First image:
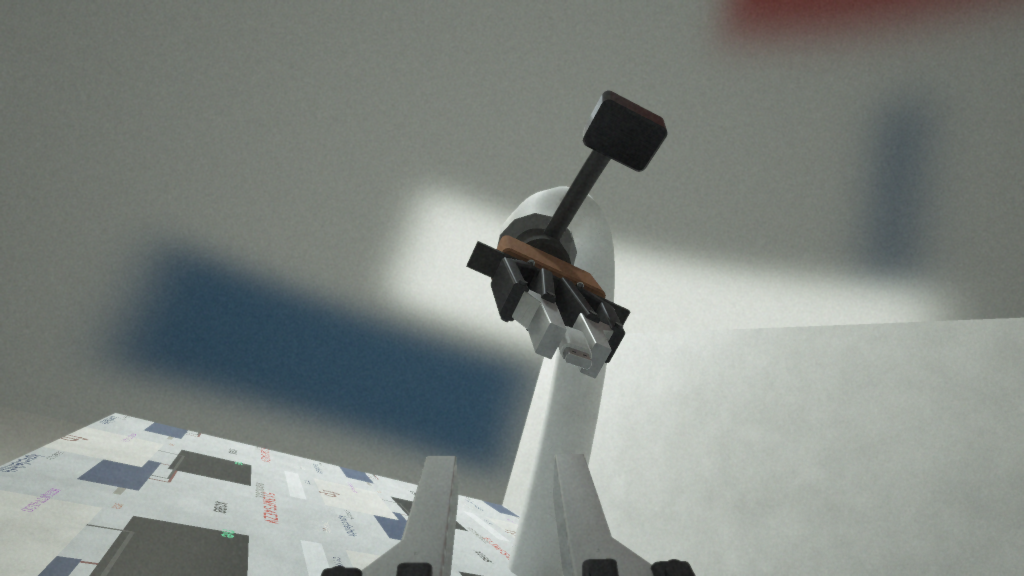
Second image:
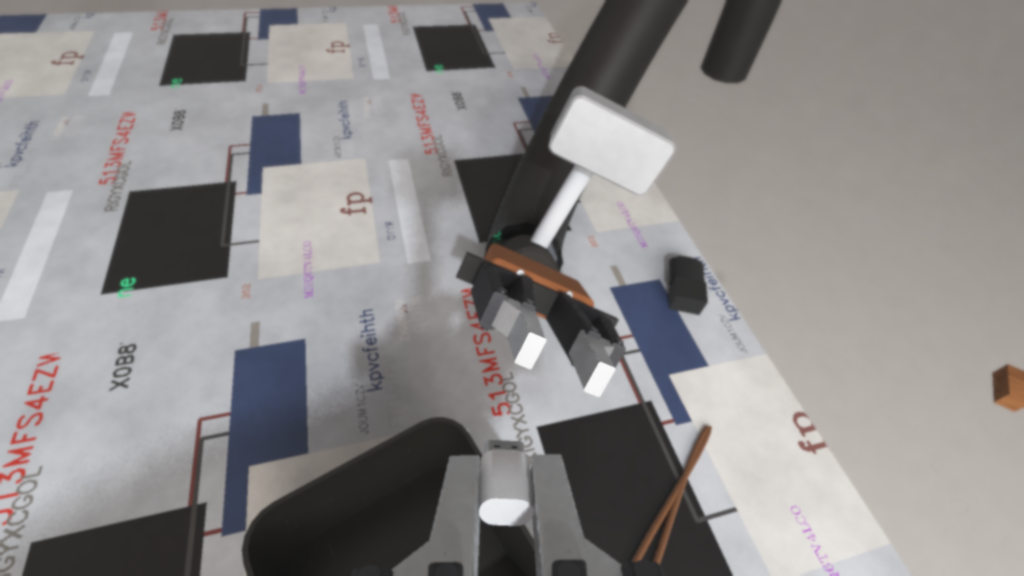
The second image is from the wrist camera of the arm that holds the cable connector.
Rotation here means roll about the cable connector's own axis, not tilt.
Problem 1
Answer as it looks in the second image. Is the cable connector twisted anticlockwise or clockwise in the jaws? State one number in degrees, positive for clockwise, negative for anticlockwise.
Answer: 5
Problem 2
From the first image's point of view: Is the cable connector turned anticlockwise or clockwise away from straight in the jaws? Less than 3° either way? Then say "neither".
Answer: Anticlockwise
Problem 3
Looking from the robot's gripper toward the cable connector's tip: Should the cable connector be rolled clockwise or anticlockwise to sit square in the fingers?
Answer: Anticlockwise
